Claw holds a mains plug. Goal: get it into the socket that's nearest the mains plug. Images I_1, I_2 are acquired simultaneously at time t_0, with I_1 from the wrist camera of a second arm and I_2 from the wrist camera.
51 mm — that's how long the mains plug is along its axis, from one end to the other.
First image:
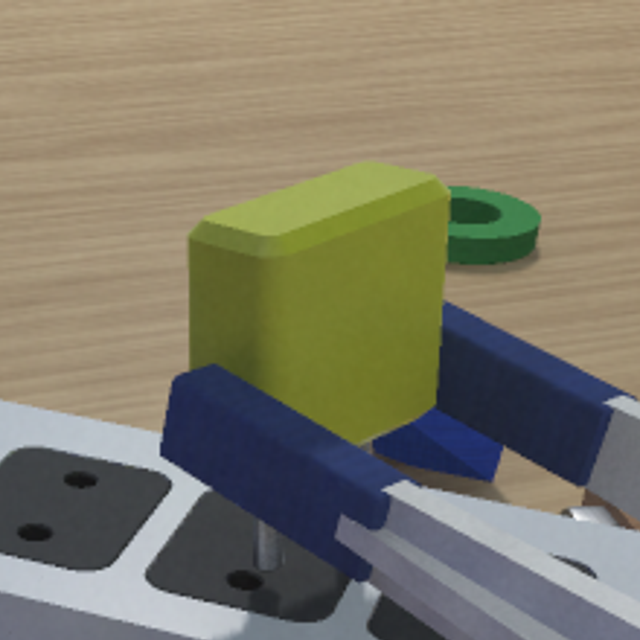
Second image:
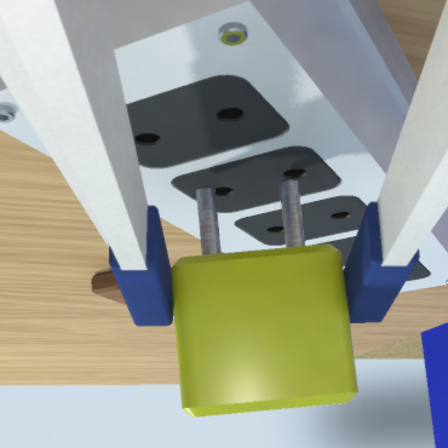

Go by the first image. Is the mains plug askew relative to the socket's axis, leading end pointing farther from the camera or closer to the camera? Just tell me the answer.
closer
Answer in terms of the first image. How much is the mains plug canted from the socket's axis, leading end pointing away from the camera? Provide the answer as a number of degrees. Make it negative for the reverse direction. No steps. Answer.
-1.9
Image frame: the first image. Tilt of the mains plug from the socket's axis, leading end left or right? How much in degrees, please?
right, 5.5 degrees
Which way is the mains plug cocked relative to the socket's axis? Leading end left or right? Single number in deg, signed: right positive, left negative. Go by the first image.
5.5
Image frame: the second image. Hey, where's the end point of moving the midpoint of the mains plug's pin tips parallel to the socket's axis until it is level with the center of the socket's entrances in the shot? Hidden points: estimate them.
(246, 172)
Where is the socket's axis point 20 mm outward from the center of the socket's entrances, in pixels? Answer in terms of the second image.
(263, 263)
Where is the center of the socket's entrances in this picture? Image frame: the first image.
(263, 551)
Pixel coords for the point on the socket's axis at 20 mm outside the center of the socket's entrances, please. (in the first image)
(278, 429)
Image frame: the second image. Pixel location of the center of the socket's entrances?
(257, 183)
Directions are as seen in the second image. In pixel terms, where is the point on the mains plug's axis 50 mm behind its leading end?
(269, 405)
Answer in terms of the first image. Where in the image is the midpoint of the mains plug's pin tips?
(311, 544)
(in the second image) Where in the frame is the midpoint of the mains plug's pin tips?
(246, 184)
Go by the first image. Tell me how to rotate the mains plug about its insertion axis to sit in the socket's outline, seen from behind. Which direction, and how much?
Counterclockwise, 26.5 degrees
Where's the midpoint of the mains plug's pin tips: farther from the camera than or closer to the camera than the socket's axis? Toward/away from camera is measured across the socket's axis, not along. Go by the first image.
closer
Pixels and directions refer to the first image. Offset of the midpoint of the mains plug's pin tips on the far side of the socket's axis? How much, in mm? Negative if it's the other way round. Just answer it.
-1.9
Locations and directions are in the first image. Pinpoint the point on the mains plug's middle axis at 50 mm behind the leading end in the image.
(321, 204)
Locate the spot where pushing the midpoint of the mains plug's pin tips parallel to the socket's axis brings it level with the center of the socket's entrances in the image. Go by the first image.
(309, 562)
